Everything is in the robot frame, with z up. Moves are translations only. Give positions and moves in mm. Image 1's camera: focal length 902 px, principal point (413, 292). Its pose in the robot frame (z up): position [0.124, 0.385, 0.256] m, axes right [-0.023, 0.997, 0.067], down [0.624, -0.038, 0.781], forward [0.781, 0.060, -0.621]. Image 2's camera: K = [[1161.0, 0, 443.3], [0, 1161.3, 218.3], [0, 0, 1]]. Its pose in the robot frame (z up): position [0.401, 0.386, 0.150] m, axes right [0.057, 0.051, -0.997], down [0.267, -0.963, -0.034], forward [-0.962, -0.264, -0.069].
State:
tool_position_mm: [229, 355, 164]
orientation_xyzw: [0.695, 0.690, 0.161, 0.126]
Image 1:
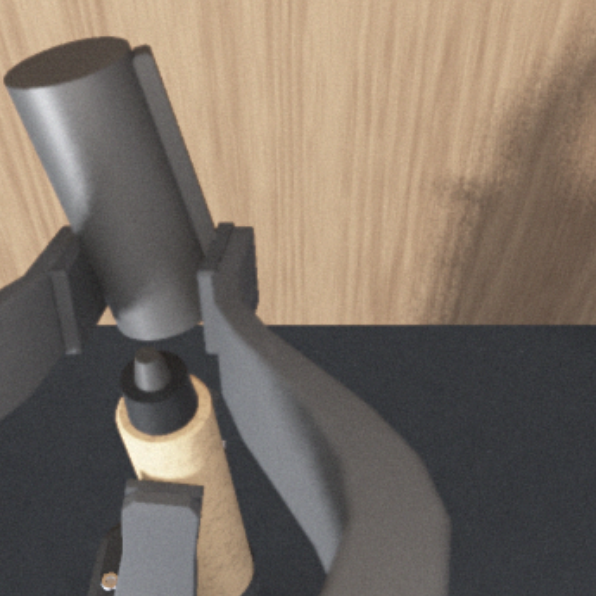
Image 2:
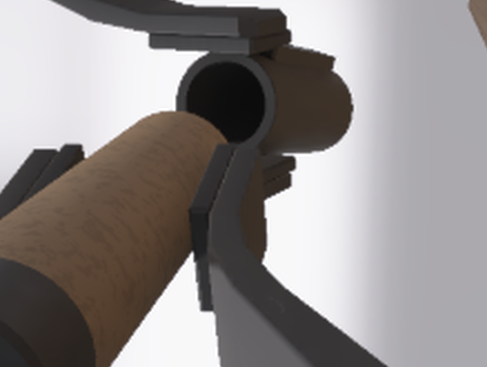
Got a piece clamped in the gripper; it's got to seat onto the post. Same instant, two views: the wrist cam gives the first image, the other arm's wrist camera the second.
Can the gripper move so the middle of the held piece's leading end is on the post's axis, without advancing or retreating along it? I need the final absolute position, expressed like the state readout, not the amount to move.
[229, 350, 166]
